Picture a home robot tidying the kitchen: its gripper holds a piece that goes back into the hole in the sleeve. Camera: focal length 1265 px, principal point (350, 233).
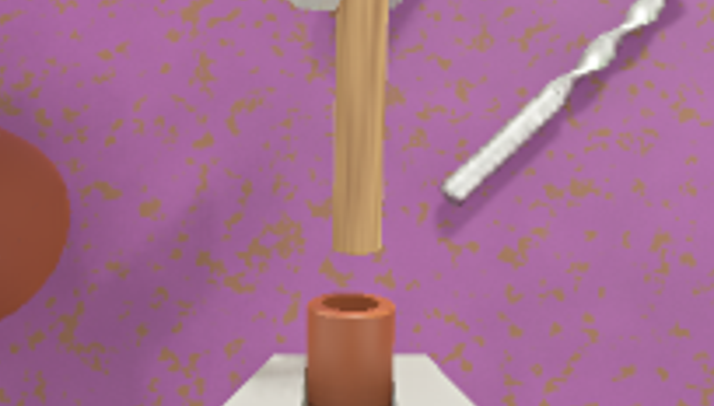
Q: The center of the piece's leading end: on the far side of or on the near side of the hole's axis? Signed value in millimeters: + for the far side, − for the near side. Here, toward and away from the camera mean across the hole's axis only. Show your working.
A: Leading end at (356, 249), hole at (351, 303)
Gap along the axis ≈ 7.3 mm
Pushed straight in, it lands at (355, 299)
Its miss has a component of 3.8 px to the far side
Scale that way ≈ 1.92 px/mm
Offset = 3.8 / 1.92 = 2.0 mm
Answer: 2.0
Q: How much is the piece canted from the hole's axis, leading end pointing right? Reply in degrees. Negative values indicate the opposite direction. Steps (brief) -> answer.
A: Leading end at (356, 249)
30 mm back along its center line: (361, 36)
If it were straight, that would be at (362, 36)
The difference has a component of 0.3 px left
At about 7.32 px/mm, that's 0.3 / 7.32 = 0.0 mm
Its back end leans asin(0.0 / 30) = 0° that way
Answer: 0
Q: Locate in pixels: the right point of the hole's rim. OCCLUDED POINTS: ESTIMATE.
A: (380, 304)
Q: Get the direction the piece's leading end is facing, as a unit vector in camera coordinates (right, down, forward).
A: [-0.02, 0.97, 0.23]
